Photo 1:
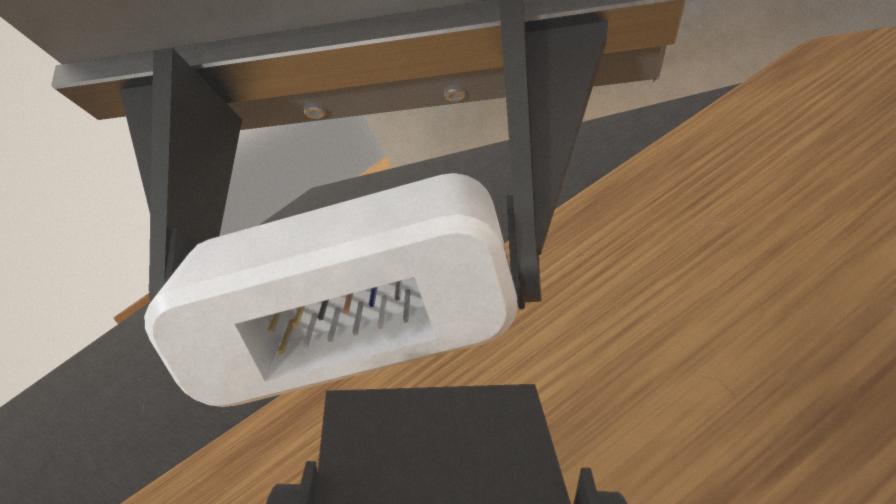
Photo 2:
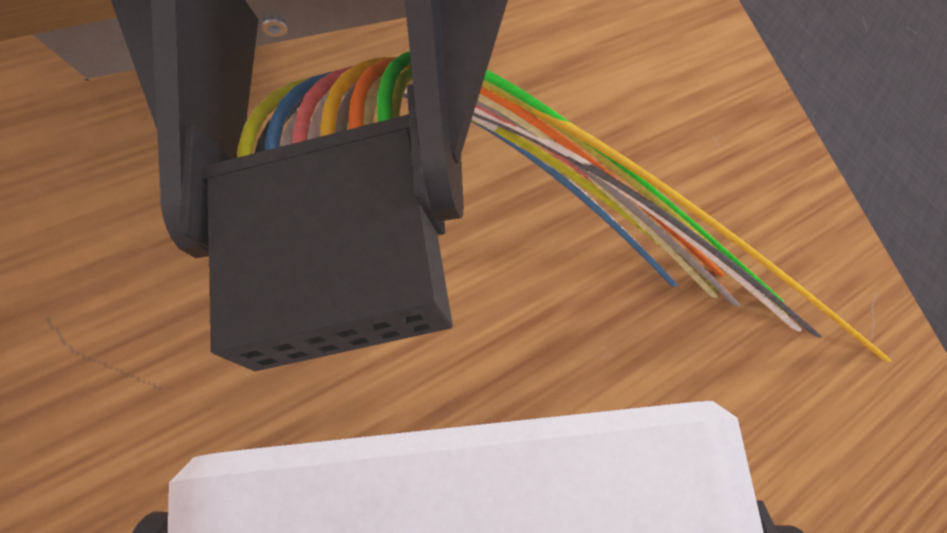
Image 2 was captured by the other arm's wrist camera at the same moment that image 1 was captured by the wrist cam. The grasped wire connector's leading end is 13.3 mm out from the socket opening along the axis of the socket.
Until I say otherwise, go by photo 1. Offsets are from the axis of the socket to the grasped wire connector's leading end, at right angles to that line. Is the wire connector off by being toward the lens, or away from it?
Away from the lens, 2.9 mm.
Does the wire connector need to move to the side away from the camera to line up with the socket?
No
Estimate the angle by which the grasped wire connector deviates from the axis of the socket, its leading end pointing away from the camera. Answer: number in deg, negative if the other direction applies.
-4
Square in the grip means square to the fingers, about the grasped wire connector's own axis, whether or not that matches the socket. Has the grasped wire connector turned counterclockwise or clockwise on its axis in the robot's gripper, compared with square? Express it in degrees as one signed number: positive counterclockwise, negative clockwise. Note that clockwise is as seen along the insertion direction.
0
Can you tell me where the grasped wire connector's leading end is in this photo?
(431, 414)
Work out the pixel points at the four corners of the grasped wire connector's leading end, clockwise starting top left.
(326, 388), (534, 382), (525, 437), (330, 445)
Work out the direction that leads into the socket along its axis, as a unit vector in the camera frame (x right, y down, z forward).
[-0.02, -0.45, 0.89]
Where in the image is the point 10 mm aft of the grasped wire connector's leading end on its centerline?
(436, 473)
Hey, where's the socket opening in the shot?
(336, 331)
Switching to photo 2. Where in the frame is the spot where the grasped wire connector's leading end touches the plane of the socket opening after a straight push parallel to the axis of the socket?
(343, 449)
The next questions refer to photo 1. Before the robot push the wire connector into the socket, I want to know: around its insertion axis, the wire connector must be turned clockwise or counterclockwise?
Counterclockwise
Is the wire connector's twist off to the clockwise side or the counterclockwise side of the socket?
clockwise
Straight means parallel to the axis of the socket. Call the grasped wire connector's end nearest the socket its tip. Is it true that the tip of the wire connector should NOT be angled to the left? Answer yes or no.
yes
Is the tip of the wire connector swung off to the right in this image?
No.
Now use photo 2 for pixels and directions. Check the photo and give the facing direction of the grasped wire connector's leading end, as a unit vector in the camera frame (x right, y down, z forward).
[0.17, 0.91, -0.38]
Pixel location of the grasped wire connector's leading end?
(337, 341)
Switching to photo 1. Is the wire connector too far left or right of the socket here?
right
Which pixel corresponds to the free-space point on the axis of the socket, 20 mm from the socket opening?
(314, 421)
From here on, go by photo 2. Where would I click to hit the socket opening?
(455, 433)
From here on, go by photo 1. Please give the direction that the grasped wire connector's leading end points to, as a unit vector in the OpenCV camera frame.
[-0.09, -0.52, 0.85]
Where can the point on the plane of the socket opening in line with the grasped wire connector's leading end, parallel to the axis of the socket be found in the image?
(431, 356)
